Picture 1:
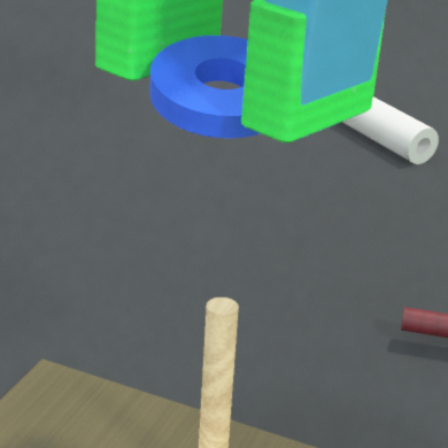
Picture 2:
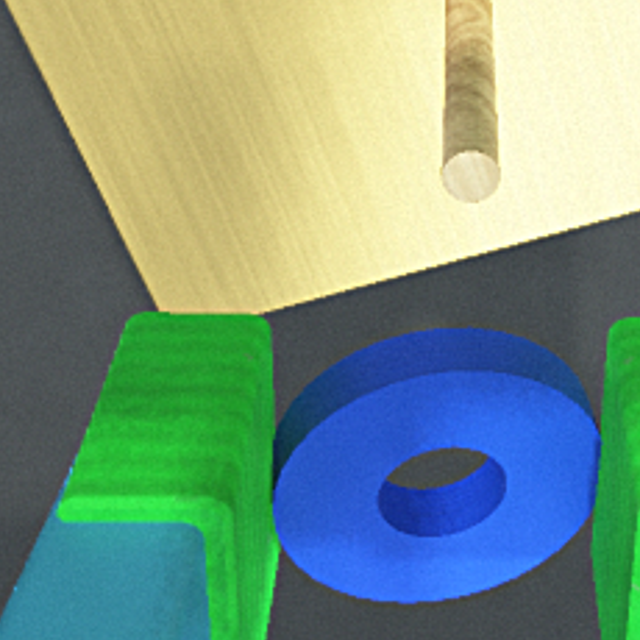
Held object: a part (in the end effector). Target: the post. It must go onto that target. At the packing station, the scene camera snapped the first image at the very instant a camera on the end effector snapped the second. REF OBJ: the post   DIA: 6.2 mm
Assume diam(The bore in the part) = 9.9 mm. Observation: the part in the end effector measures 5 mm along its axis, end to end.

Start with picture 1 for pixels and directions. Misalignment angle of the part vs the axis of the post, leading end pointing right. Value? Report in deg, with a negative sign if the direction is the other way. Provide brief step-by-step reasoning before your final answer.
Leading end at (221, 96)
10 mm back along its center line: (226, 47)
If it were straight, that would be at (224, 42)
The difference has a component of 2.0 px right
At about 5.84 px/mm, that's 2.0 / 5.84 = 0.3 mm
Its tail end leans asin(0.3 / 10) = 2° that way, so its leading end points left
Final answer: -2

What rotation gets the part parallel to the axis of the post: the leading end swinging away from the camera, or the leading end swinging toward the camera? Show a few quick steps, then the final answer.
If it were straight, the part would be seen about 68° from end-on
It's seen about 56° from end-on
Its tail end leans 68 - 56 = 12° toward the camera, so its leading end points away from the camera
Final answer: Toward

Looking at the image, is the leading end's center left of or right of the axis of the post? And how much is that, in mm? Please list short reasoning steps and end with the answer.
Leading end at (221, 96), post at (222, 305)
Gap along the axis ≈ 42.5 mm
Pushed straight on, it lands at (209, 299)
Its miss has a component of 13.1 px left
Scale that way ≈ 5.14 px/mm
Offset = 13.1 / 5.14 = 2.5 mm
Final answer: Left, 2.5 mm

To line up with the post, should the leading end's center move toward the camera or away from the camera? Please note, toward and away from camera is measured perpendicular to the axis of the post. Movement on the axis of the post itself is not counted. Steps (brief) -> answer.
Picture 1: leading end at (221, 96), post at (222, 305)
Picture 2: leading end at (433, 445), post at (471, 177)
Let g be the gap along the axis, d the offset away from picture 1's camera, and s the offset to the right in picture 1
s ≈ -2.6 mm
In picture 1 it looks 36.8 mm out along the axis: 0.84 g + 0.54 d = 36.8
In picture 2 it looks 20.9 mm out along the axis: 0.49 g - 0.68 d - 0.54 s = 20.9
Solving: g = 42.5 mm, d = 2.0 mm
Final answer: Toward
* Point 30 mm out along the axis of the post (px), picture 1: (231, 166)
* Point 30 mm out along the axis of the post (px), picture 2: (473, 349)
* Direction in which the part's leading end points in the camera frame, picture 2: [-0.20, -0.55, 0.81]
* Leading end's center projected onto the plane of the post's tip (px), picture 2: (440, 178)
